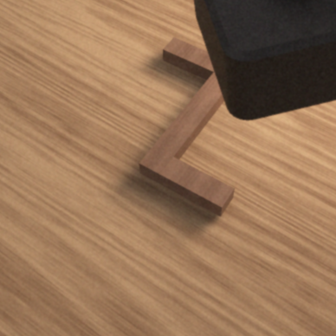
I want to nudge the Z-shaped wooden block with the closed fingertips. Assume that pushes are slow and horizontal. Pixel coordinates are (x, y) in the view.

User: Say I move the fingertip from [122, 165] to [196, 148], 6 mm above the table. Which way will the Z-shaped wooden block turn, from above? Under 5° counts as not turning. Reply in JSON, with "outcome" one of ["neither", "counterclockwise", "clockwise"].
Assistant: {"outcome": "counterclockwise"}
